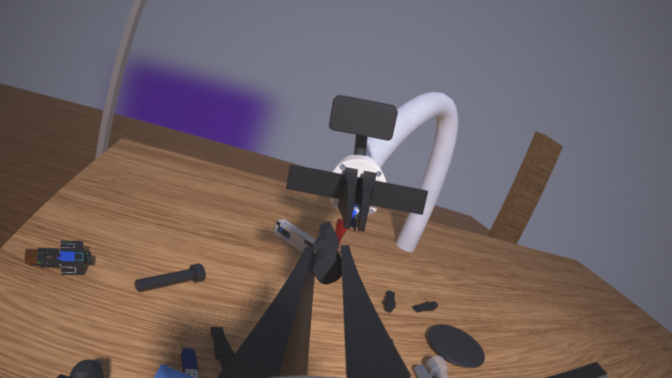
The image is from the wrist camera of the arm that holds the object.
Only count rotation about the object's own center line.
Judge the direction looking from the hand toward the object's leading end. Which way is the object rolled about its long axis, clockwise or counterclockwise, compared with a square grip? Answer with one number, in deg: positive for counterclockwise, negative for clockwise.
+22

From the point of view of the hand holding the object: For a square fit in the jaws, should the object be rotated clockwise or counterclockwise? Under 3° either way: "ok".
Clockwise

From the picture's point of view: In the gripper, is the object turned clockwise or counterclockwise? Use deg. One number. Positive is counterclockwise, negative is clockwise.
+22

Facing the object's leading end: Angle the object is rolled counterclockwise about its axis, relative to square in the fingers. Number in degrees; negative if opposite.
-22
